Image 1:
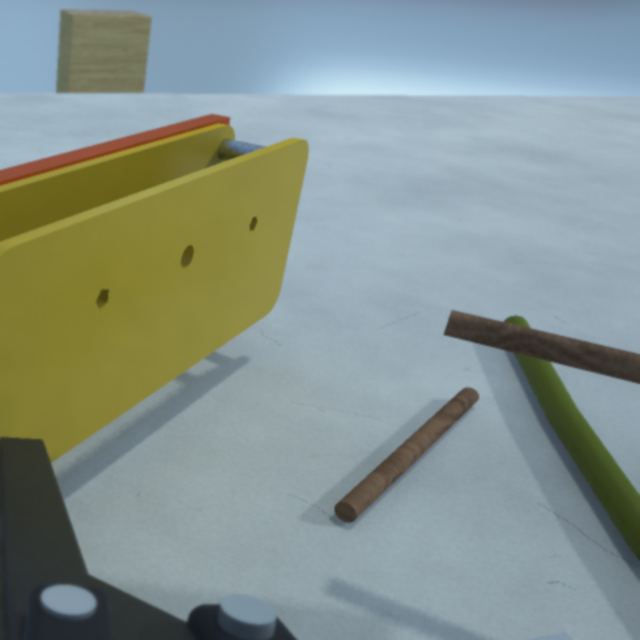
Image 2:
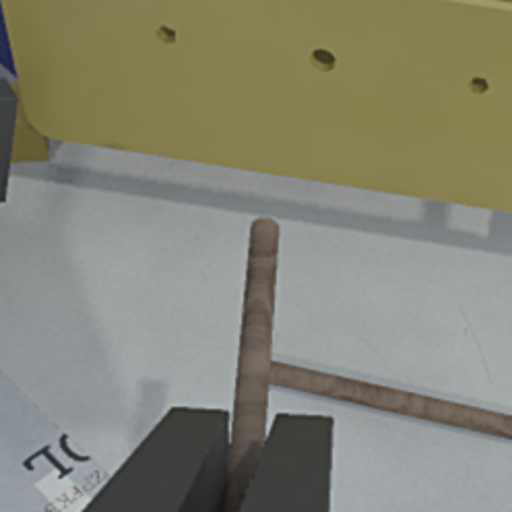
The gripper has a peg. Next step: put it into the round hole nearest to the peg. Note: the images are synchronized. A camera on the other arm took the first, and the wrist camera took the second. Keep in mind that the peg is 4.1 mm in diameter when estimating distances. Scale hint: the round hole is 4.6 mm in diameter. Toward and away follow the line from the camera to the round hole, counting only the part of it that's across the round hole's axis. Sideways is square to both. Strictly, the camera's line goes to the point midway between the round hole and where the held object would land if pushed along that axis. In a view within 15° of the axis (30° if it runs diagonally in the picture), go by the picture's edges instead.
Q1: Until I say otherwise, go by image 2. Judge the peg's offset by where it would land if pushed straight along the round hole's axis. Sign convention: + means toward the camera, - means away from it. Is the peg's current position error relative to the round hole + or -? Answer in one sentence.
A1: The error is +.
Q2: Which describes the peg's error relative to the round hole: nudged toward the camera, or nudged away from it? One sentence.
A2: It's nudged toward the camera.
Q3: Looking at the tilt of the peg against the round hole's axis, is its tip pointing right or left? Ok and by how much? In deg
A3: 9° left
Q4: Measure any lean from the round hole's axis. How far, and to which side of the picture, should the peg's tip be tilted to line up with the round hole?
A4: 9° to the right
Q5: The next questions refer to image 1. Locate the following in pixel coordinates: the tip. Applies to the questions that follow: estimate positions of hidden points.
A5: (447, 322)
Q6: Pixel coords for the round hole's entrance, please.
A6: (187, 256)
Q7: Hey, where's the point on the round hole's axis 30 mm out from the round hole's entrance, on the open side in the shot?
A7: (345, 305)
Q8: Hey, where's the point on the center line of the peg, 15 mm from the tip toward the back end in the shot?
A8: (561, 349)
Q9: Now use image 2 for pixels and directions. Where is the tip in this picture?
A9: (265, 228)
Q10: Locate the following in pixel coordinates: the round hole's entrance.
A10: (322, 60)
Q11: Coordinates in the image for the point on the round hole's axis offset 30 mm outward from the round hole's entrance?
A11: (286, 170)
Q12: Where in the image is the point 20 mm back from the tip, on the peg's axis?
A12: (256, 337)
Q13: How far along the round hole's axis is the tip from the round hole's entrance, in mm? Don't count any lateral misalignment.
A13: 45 mm
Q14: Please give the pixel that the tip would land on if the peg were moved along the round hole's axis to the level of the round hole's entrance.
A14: (324, 50)
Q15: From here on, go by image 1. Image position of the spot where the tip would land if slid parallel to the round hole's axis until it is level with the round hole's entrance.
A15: (189, 246)
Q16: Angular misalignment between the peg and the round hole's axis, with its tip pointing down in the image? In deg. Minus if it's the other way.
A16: 3
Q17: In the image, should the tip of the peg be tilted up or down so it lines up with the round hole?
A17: up
